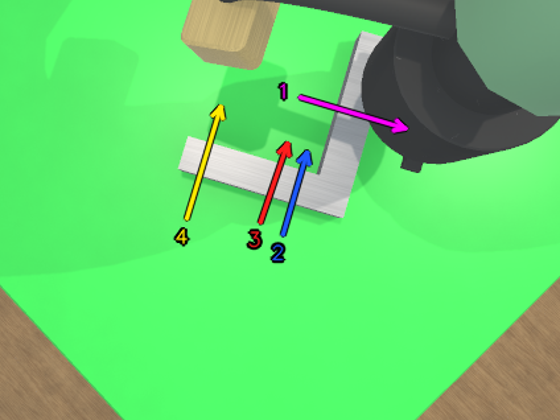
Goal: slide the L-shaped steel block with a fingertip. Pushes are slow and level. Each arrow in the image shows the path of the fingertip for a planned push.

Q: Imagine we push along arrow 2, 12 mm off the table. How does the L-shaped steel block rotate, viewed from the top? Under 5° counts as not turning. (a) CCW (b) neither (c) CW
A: b
